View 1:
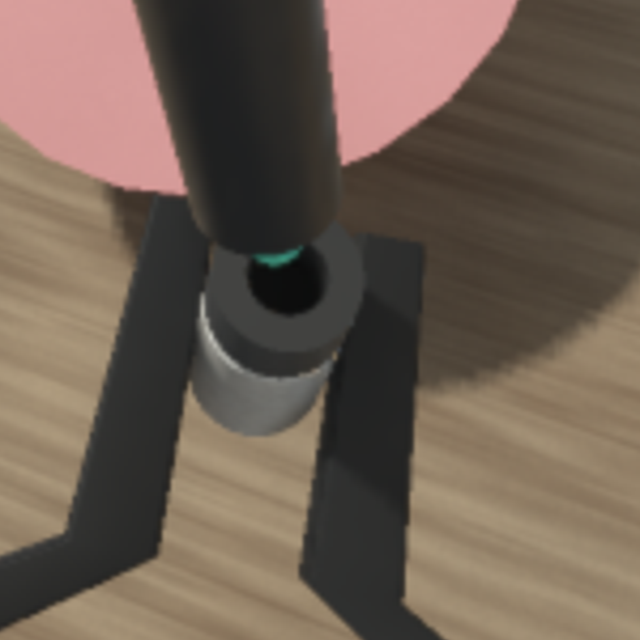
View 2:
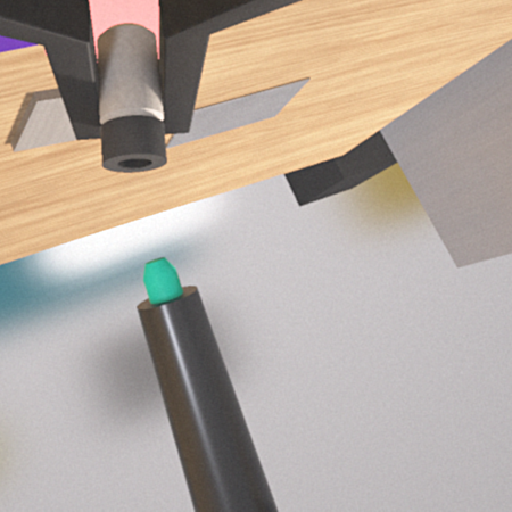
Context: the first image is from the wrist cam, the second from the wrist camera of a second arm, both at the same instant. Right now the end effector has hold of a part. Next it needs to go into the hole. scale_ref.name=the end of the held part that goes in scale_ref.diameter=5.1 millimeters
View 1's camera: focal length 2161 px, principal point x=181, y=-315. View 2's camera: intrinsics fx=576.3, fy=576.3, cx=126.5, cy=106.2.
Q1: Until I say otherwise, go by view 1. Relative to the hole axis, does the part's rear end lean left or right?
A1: Left
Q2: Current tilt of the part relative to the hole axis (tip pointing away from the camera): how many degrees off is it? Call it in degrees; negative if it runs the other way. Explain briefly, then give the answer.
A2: Tip at x=276, y=243
20 mm back along its center line: x=236, y=37
If it were straight, that would be at x=315, y=123
The difference has a component of 62.2 px away from the camera
At about 16.65 px/mm, that's 62.2 / 16.65 = 3.7 mm
Its rear end leans asin(3.7 / 20) = 11° that way, so its tip points towards the camera
Answer: -11
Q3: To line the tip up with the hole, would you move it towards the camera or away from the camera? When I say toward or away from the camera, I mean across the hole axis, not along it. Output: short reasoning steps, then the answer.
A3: View 1: tip at x=276, y=243, hole at x=288, y=275
View 2: tip at x=155, y=260, hole at x=134, y=163
Let g be the gap along the axis, d the offset away from view 1's camera, and s the offset to the right in view 1
s ≈ -1.4 mm
In view 1 it looks 1.5 mm out along the axis: 0.33 g + 0.94 d + 0.01 s = 1.5
In view 2 it looks 14.3 mm out along the axis: 0.96 g + 0.28 d - 0.05 s = 14.3
Solving: g = 16.0 mm, d = -4.0 mm
Answer: Away
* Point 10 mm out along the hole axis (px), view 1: x=305, y=227
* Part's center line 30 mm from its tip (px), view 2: x=222, y=470
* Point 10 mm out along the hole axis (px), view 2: x=138, y=225
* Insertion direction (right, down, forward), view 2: [-0.06, -0.93, 0.37]
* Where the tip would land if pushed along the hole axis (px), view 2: x=147, y=156
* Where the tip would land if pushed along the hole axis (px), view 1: x=251, y=319
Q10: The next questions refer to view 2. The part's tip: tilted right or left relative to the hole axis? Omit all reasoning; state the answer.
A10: Left
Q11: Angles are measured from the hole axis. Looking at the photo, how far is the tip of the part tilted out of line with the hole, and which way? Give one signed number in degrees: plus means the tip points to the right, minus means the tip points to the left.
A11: -14°
